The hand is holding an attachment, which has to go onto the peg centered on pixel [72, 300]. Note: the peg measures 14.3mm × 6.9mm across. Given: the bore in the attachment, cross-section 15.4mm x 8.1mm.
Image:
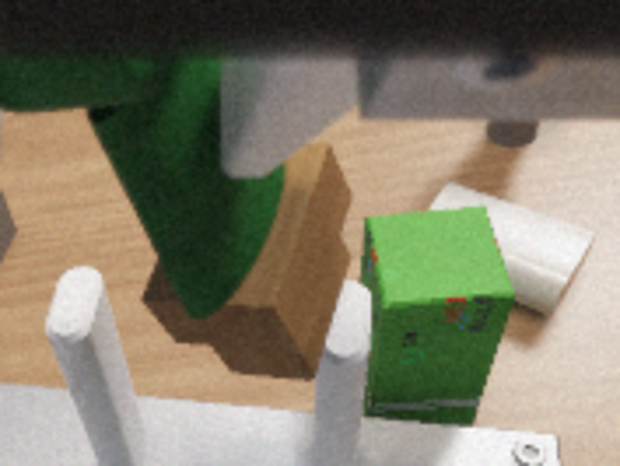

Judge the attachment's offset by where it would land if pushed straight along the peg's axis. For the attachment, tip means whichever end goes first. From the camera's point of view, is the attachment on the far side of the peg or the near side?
The near side
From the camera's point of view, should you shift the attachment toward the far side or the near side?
The far side
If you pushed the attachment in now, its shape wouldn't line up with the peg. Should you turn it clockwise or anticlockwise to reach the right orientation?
Turn it anticlockwise.
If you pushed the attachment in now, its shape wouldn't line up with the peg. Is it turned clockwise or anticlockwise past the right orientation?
It's turned clockwise past it.
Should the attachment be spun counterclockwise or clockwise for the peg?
Counterclockwise
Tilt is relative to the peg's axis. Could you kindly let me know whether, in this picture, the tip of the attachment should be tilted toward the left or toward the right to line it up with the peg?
The tip should be tilted toward the left.
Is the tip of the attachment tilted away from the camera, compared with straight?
No
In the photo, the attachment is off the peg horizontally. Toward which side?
The right side
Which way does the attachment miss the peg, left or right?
right
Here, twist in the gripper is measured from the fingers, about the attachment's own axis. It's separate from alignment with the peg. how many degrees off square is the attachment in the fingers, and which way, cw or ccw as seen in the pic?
24.0° cw
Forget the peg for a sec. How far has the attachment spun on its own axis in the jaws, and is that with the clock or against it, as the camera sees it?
24.0 degrees with the clock
